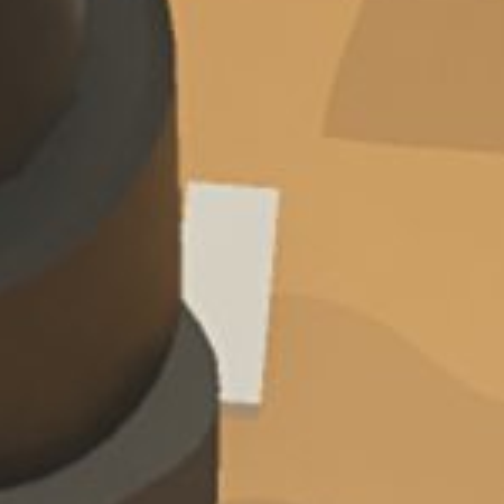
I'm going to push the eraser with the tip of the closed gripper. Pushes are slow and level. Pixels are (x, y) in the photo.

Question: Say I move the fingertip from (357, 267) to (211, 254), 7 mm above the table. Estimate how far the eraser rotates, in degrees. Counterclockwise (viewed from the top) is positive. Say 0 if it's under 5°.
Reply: 32
